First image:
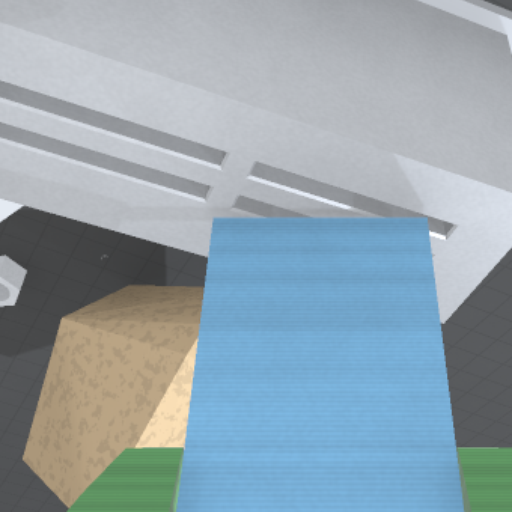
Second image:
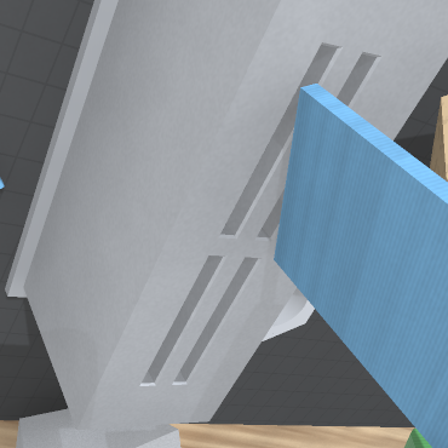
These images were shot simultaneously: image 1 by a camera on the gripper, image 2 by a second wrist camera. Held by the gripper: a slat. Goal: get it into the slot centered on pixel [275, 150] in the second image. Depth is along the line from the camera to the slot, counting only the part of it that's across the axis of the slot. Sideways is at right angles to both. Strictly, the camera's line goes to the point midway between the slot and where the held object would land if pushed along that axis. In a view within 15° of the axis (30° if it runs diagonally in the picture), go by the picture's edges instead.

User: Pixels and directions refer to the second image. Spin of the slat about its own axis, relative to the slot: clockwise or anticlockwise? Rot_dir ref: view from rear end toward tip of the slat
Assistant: Anticlockwise
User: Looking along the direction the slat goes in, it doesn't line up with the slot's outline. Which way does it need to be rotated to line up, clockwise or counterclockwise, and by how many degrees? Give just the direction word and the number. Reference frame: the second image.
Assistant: clockwise 23
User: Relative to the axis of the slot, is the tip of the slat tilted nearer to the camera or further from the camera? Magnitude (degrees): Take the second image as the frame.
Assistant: Further, 1°
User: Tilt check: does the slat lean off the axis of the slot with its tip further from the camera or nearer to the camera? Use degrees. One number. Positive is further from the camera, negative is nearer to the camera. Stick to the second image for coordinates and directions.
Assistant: 1
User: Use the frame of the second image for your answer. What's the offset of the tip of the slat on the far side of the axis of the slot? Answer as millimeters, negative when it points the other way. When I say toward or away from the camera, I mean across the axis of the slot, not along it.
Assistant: 6.0
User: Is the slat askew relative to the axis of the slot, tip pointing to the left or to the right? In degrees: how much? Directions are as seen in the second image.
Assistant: Left, 1°
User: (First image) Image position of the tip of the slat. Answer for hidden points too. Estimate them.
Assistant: (320, 222)
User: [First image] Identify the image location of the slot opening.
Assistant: (354, 202)
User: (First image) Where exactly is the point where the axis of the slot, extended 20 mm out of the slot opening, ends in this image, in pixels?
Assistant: (355, 305)
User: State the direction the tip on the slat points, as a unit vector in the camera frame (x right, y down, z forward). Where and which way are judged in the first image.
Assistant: [0.00, -0.68, 0.73]
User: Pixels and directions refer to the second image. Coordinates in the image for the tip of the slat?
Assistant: (292, 180)
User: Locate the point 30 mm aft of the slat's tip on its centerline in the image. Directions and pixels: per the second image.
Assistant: (414, 300)
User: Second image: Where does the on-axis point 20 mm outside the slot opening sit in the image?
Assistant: (348, 226)
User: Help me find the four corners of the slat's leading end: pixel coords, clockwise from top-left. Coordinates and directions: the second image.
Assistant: (299, 87), (316, 82), (286, 255), (273, 259)
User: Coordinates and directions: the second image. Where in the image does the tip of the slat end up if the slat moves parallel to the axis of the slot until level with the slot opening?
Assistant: (286, 174)
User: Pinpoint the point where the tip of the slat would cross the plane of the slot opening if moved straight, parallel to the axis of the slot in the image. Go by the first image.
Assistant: (320, 214)
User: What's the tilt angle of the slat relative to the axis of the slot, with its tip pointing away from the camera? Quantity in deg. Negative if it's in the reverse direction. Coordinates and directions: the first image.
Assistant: -1
